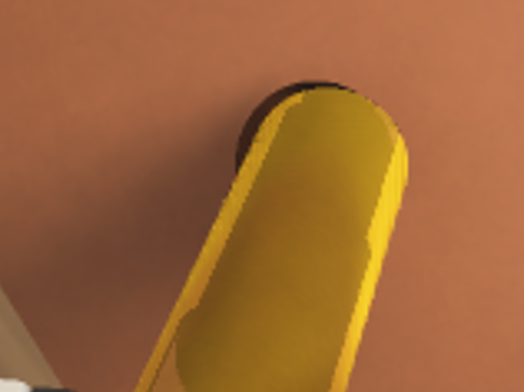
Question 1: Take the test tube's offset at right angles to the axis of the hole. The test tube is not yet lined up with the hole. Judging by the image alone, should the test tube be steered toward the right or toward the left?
Toward the left

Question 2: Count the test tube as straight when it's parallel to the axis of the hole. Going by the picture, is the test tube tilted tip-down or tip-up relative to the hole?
tip-up

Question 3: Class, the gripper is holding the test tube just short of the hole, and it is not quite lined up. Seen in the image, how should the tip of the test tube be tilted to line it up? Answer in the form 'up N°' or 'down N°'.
down 15°

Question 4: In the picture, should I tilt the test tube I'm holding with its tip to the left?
No

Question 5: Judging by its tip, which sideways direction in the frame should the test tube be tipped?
Right

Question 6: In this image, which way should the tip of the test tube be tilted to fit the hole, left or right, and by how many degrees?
Right, 2 degrees

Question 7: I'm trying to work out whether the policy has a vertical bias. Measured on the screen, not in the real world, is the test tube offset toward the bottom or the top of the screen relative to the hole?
Top

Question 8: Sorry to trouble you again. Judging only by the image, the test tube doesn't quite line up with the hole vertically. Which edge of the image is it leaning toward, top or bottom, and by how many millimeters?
Top, 0.8 mm

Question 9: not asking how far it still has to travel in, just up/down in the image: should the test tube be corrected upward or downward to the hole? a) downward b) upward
a
